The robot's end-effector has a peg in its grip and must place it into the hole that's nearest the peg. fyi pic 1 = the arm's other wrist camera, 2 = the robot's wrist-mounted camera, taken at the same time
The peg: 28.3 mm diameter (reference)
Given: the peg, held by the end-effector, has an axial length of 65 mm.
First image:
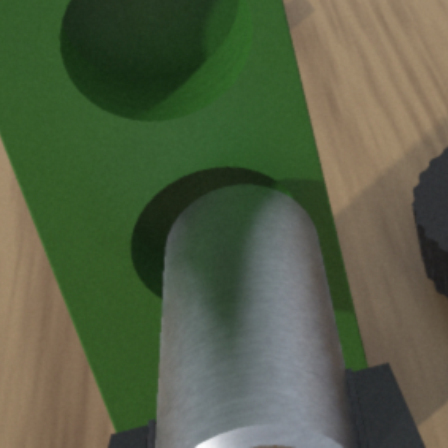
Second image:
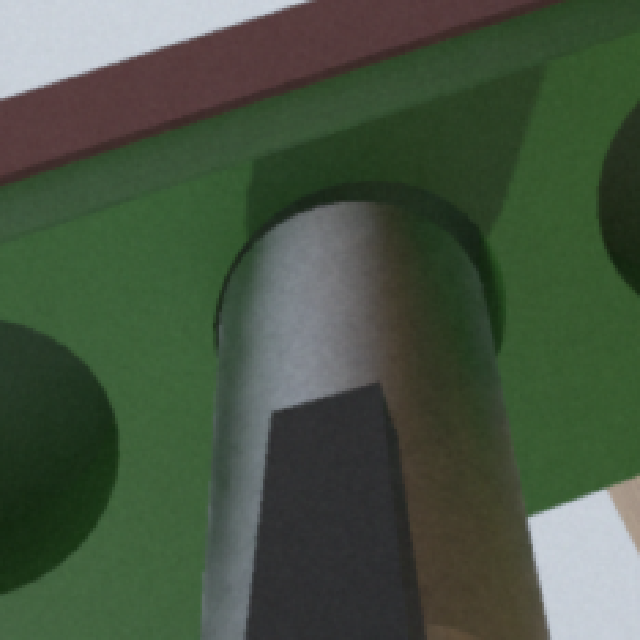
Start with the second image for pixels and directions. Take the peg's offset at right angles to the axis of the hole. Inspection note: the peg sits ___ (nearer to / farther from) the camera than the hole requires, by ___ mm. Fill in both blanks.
Nearer to, 4.1 mm

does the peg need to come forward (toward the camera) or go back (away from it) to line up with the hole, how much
back, 4.1 mm

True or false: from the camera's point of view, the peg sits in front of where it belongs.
True

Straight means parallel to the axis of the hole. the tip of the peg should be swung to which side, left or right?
left

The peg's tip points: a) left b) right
b

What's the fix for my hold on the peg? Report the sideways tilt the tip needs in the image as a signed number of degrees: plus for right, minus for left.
-8°

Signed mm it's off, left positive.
0.7 mm

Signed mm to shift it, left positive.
-0.7 mm

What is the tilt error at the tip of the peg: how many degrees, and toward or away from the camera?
5° toward the camera

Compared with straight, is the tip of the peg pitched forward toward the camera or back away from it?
The tip is pitched forward toward the camera.
